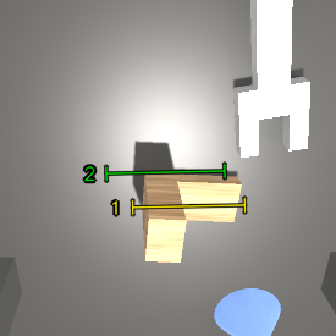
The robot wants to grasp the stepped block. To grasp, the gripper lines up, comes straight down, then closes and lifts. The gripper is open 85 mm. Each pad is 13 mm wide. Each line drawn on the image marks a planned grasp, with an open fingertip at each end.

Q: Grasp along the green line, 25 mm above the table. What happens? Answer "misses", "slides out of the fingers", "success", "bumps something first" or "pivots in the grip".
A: misses
